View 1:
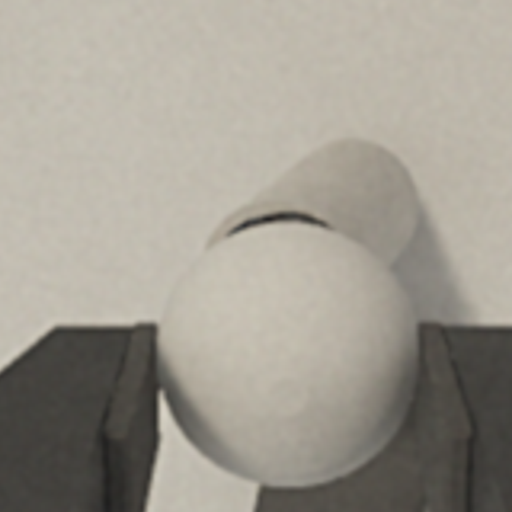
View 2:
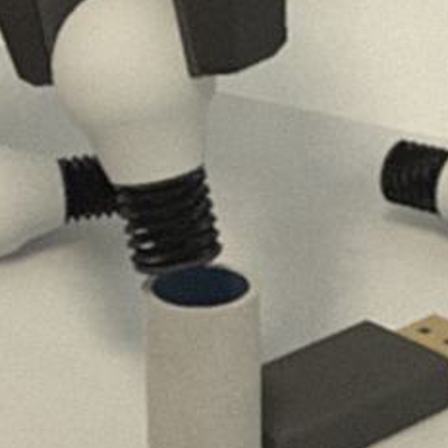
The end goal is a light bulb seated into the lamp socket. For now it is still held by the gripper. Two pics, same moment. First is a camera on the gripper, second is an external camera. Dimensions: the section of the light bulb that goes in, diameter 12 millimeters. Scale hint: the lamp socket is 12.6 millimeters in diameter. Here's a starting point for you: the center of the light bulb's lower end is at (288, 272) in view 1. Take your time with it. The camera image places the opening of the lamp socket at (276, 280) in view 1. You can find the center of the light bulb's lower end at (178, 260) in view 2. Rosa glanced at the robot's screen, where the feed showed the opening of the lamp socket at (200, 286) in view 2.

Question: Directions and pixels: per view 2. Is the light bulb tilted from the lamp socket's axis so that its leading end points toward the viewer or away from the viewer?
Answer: Toward
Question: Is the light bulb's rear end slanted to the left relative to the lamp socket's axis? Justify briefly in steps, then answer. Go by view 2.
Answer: Leading end at (178, 260)
30 mm back along its center line: (126, 27)
If it were straight, that would be at (171, 30)
The difference has a component of 45.9 px to the left
At about 8.36 px/mm, that's 45.9 / 8.36 = 5.5 mm
Its rear end leans asin(5.5 / 30) = 11° that way, so its leading end points to the right
So: Yes
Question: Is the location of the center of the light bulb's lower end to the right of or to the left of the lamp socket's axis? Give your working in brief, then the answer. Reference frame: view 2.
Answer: Leading end at (178, 260), lamp socket at (200, 286)
Gap along the axis ≈ 3.8 mm
Pushed straight in, it lands at (179, 287)
Its miss has a component of 21.3 px to the left
Scale that way ≈ 7.9 px/mm
Offset = 21.3 / 7.9 = 2.7 mm
So: Left
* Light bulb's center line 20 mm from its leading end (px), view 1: (288, 335)
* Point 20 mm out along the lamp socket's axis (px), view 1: (217, 339)
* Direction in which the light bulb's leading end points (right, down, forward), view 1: [0.00, -0.24, 0.97]
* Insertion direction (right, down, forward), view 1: [0.24, -0.23, 0.94]
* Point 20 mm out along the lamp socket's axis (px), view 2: (196, 138)
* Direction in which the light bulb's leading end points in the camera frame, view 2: [0.21, 0.93, 0.31]
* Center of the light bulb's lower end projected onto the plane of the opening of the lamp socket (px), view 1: (297, 262)
